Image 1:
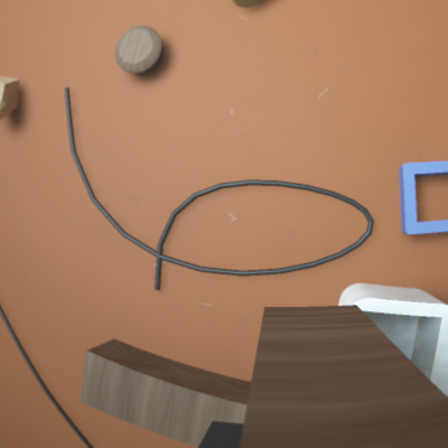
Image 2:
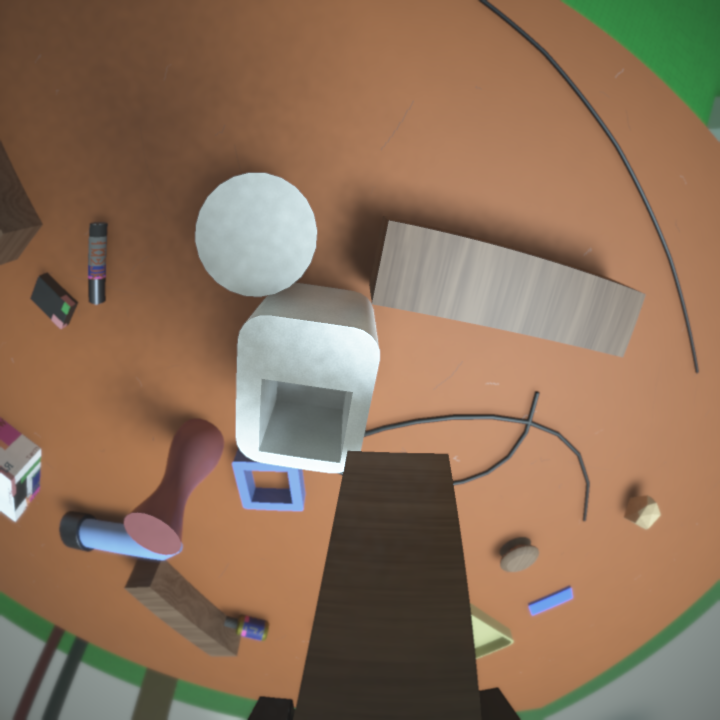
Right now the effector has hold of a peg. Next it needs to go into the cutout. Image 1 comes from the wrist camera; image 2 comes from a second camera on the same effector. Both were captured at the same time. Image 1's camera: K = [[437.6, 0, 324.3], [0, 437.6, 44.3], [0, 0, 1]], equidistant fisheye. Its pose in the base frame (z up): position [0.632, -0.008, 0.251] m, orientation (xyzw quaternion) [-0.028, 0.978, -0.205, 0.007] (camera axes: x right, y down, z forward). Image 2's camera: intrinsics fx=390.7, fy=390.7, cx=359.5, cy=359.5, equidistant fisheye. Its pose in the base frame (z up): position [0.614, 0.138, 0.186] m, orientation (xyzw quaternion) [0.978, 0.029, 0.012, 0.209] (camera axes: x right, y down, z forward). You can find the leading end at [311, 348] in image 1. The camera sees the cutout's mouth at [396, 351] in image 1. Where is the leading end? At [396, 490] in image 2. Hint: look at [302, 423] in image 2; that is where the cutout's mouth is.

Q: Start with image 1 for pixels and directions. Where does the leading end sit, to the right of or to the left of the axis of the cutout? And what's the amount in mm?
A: 32.6 mm left
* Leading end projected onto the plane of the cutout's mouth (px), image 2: [390, 444]

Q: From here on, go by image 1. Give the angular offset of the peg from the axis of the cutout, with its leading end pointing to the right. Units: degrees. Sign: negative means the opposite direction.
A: -5

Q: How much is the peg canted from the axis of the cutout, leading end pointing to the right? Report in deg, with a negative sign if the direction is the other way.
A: -5
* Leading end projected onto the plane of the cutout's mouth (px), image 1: [313, 331]

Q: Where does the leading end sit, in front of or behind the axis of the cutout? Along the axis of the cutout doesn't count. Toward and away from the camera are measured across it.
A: In front

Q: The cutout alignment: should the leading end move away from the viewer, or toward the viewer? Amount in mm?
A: 18.7 mm away
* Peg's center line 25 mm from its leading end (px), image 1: [317, 369]
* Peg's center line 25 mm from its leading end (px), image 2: [394, 541]
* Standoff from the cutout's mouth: 27.8 mm

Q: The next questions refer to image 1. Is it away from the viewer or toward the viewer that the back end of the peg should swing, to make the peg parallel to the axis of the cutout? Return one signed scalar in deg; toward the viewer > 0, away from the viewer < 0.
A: +2

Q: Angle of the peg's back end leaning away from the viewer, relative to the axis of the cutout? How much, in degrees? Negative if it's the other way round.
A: +2
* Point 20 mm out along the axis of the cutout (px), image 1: [404, 364]
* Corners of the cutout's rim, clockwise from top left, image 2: [261, 378], [352, 392], [340, 463], [258, 451]
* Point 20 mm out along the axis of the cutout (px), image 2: [296, 453]

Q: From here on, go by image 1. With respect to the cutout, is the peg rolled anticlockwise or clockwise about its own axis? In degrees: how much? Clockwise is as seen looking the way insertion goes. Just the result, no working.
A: 10° anticlockwise

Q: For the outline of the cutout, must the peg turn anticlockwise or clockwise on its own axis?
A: Clockwise
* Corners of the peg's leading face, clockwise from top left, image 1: [264, 306], [356, 304], [357, 385], [266, 388]

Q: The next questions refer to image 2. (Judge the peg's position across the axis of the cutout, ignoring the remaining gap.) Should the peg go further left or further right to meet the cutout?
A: left

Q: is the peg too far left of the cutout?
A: no
